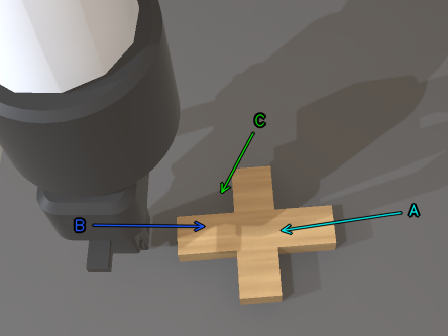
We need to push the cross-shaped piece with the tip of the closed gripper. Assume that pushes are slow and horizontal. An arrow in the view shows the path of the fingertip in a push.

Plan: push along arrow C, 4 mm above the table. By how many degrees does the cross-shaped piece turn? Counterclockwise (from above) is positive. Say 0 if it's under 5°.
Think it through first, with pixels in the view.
The push goes from (253, 133) to (221, 192).
In the view, it goes mostly down.
The center of mass is at (256, 233).
The push's line passes left of the center of mass.
Pushing down, left of the center of mass, turns it counterclockwise.
Answer: 21
